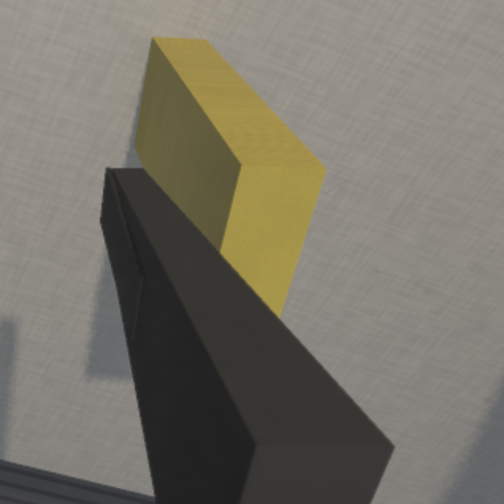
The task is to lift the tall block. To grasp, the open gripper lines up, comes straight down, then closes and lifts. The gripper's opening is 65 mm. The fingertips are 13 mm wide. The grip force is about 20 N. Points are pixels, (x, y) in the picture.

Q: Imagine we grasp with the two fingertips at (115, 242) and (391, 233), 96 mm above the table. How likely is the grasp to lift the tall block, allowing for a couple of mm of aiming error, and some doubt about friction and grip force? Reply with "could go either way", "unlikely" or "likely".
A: could go either way
